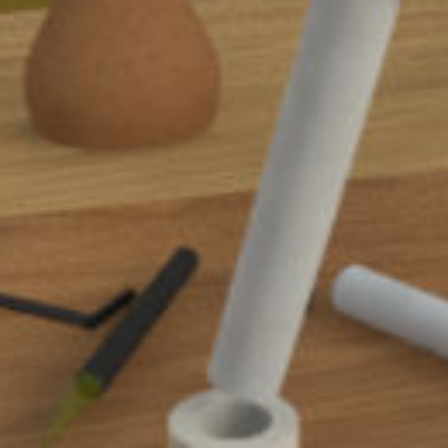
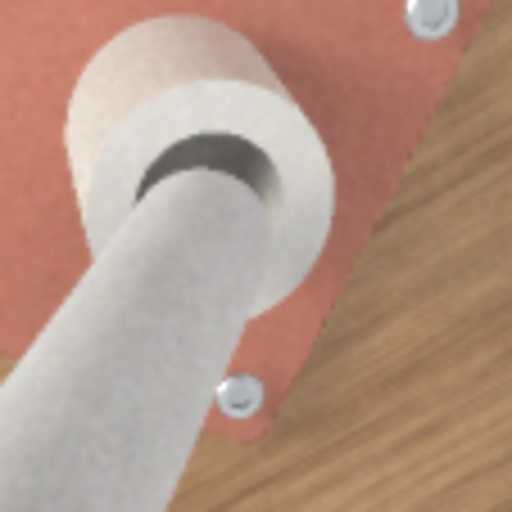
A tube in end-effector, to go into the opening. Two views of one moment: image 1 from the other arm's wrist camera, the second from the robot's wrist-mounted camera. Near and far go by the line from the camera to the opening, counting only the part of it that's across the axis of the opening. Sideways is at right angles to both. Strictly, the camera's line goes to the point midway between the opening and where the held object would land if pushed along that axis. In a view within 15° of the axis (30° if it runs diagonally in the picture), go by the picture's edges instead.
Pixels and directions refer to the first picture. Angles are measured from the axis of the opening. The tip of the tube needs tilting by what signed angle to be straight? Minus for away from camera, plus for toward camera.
+7°
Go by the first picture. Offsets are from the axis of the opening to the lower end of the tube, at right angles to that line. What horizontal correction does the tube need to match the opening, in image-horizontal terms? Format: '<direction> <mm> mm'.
left 1.8 mm
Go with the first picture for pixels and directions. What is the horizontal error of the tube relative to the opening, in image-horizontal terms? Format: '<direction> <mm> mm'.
right 1.8 mm
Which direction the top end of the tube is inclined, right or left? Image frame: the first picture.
It is inclined to the right.
